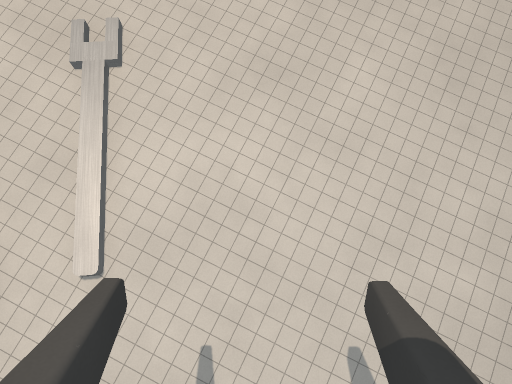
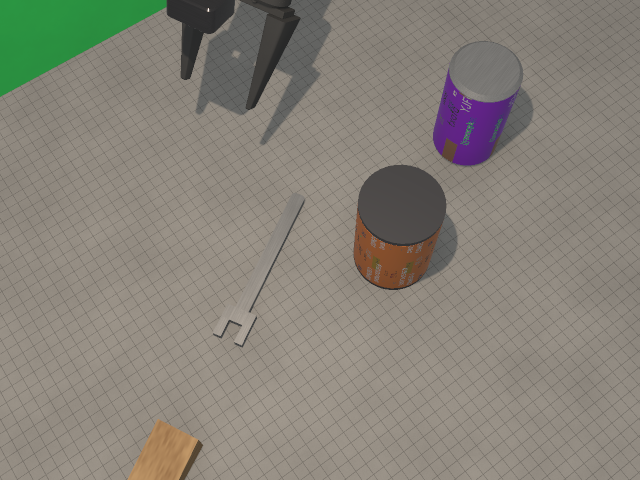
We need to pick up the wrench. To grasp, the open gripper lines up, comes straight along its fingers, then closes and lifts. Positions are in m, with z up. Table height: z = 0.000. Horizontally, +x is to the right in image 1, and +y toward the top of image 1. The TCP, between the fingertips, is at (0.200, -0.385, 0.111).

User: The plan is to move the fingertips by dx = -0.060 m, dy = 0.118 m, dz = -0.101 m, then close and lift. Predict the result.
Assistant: A finger hits the wrench on the way in.

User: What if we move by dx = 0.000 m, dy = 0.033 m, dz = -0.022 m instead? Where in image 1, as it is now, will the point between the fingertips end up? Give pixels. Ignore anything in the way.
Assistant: (247, 192)

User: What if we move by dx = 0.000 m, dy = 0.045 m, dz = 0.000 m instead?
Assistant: (249, 136)
